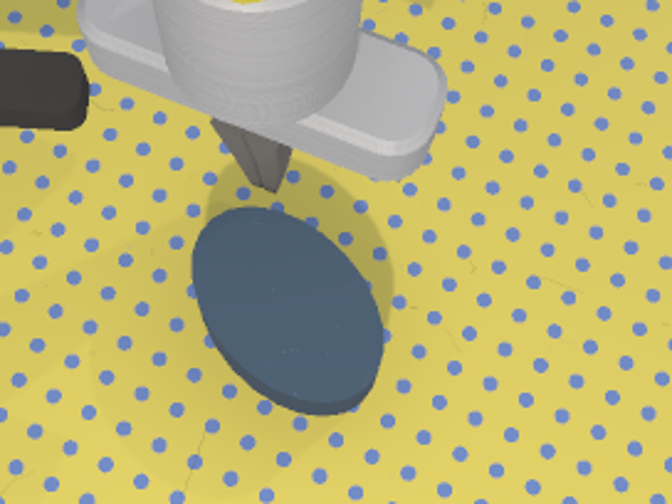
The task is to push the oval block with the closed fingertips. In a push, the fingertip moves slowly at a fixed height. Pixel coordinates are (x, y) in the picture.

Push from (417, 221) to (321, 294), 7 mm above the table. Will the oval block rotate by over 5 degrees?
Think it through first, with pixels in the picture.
In the picture, it goes mostly left.
The center of mass is at (287, 312). Projected to the push's height, it's at (287, 317).
The push's line passes through the center of mass.
Pushing left, through the center of mass, slides it with almost no turn.
Answer: No.
